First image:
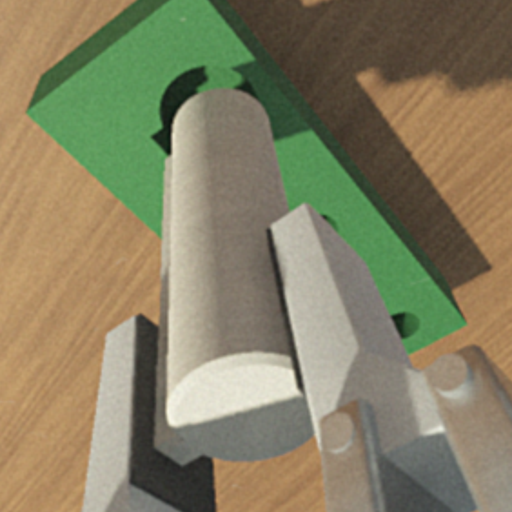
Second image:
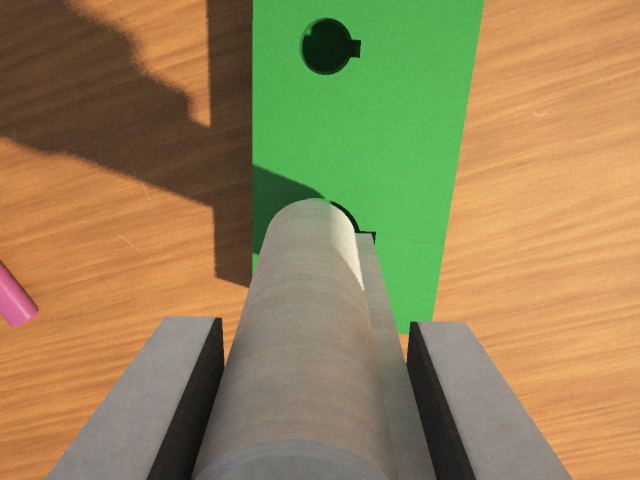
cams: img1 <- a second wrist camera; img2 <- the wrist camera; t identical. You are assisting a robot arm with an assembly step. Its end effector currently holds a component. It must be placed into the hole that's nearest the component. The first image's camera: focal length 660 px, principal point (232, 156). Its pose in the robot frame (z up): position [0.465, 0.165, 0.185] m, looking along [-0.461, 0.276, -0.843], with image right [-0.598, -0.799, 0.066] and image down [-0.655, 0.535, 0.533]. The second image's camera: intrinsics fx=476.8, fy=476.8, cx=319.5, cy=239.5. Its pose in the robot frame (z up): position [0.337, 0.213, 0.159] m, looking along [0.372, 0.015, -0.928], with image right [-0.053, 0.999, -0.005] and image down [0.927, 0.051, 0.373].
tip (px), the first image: (221, 129)
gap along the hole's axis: 7.4 mm
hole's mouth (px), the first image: (209, 111)
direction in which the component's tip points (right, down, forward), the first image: [-0.07, -0.53, 0.84]
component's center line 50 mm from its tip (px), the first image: (233, 251)
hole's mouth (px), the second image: (315, 242)
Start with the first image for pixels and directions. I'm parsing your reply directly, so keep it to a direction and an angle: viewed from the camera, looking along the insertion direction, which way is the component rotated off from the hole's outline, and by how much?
counterclockwise 2°
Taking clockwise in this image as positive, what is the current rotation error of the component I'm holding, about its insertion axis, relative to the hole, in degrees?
-2°
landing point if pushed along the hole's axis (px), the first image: (220, 116)
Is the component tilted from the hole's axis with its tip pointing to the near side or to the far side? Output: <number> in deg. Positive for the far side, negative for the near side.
0
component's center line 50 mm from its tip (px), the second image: (304, 340)
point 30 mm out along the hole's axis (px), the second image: (313, 287)
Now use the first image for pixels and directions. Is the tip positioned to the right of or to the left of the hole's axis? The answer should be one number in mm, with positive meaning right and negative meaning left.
2.8
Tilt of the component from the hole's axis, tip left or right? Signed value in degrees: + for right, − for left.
0
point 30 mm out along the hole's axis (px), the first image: (214, 171)
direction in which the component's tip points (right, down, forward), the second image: [0.01, -0.37, 0.93]
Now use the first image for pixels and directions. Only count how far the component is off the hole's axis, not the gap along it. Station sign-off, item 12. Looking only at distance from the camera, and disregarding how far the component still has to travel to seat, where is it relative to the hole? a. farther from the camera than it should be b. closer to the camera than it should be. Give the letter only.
a
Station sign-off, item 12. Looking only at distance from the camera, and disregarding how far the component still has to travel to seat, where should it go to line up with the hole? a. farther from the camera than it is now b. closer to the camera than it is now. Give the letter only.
b
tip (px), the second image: (310, 241)
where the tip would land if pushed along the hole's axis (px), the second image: (311, 232)
